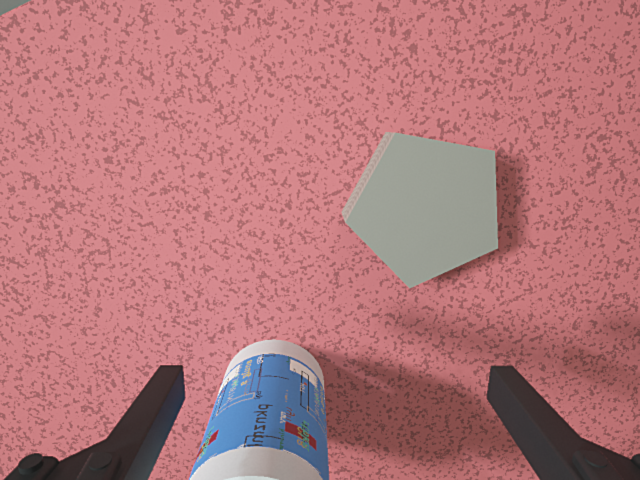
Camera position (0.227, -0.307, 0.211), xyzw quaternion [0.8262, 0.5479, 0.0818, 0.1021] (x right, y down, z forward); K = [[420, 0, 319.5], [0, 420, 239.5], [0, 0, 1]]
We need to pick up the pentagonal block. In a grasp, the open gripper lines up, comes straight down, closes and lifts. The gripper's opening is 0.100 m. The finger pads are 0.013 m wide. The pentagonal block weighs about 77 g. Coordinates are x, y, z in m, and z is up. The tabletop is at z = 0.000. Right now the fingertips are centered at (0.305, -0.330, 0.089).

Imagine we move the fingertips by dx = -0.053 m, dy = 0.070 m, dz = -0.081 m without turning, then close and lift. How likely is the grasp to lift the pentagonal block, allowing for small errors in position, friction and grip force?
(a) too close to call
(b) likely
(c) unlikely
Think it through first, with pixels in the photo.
Open fingertips: (315, 137) and (526, 140)
Their height above the table: 0.008 m
Way in: clear.
The fingers overlap it by 0.016 m from their tips.
Width at the pads: 0.047 m
Once gripped, the pads press on it about 20° from head-on.
Weight: about 77 g
Center of mass: (421, 205), 0.030 m horizontally from the middle of where it's gripped
The pads can hold that.
Answer: b
